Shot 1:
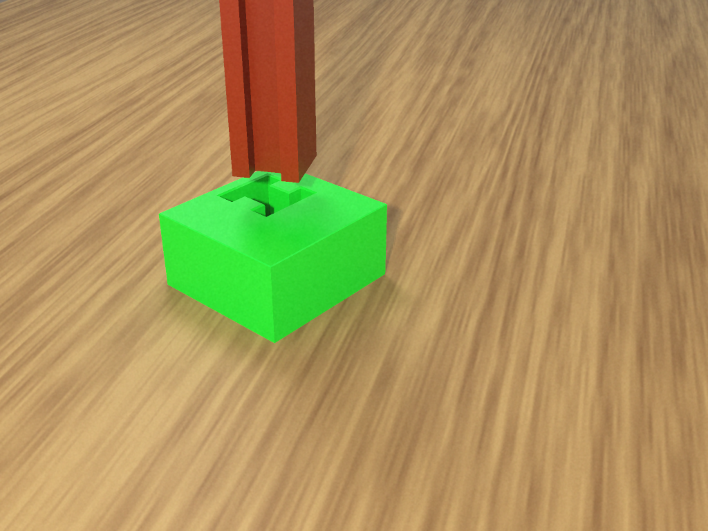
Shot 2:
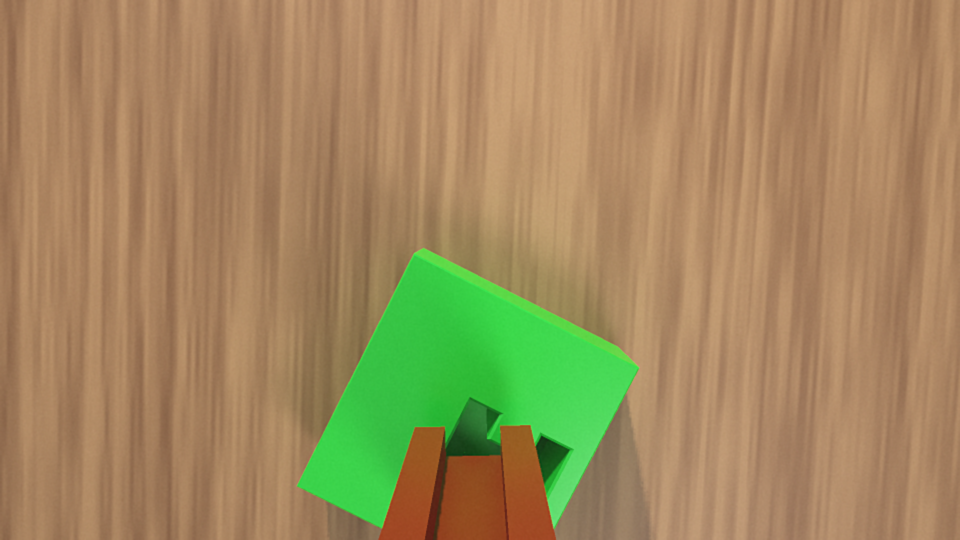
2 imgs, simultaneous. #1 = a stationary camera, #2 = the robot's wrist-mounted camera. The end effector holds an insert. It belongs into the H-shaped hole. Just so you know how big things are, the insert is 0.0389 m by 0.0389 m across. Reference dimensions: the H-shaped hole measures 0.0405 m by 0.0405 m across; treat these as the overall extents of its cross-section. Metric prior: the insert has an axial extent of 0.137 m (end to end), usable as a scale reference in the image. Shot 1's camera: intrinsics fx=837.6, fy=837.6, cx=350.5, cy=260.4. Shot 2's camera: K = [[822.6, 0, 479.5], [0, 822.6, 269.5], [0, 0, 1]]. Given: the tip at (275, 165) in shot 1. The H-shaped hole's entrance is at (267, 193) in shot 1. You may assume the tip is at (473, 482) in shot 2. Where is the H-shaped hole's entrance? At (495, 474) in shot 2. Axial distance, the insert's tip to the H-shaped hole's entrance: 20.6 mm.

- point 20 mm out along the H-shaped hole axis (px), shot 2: (496, 493)
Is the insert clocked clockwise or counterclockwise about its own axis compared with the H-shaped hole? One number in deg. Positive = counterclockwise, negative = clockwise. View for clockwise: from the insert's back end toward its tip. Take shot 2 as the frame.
28.1
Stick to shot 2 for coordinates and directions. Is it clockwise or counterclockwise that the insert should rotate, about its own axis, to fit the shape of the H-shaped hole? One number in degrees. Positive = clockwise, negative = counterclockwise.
28.1
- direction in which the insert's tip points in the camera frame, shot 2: [0.00, -0.07, 1.00]
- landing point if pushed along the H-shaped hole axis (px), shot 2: (474, 464)
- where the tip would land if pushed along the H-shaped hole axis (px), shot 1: (277, 197)
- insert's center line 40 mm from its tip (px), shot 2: (472, 527)
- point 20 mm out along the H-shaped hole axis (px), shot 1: (265, 163)
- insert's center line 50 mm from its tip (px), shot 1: (271, 82)
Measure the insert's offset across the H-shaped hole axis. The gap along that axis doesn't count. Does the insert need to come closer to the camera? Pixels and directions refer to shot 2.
No.
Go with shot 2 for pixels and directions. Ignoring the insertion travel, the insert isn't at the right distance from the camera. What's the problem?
It's too close to the camera.
